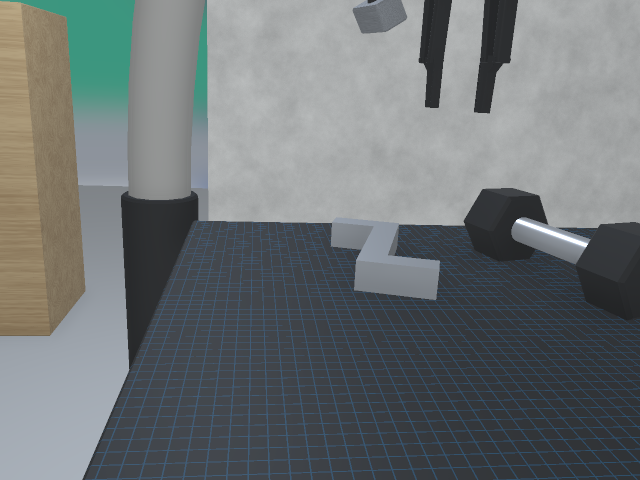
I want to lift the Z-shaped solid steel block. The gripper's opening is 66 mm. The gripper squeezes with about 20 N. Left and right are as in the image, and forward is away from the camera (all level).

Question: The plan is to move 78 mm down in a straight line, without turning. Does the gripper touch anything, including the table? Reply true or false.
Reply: false
